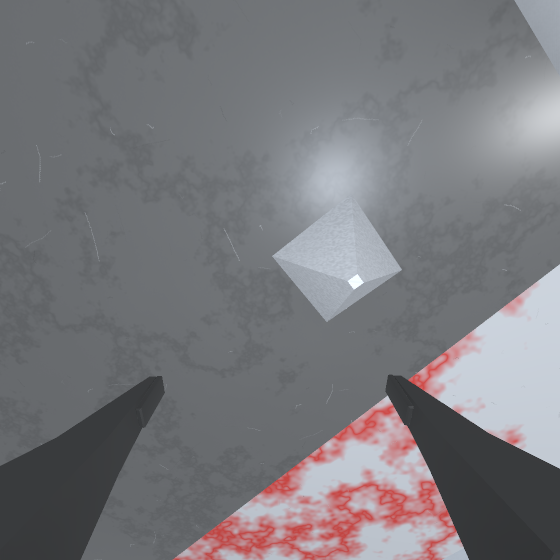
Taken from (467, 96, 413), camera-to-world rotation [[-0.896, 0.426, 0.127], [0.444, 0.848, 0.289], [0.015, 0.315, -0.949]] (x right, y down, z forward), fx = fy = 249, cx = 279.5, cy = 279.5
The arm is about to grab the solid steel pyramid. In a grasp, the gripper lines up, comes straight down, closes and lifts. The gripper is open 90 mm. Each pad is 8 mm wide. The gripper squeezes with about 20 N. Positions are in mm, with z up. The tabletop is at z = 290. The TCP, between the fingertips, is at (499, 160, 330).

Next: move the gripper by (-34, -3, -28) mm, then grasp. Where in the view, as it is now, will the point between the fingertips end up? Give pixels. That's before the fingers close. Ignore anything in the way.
(334, 312)

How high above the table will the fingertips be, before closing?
12 mm

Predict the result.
It slips out of the fingers as they lift.
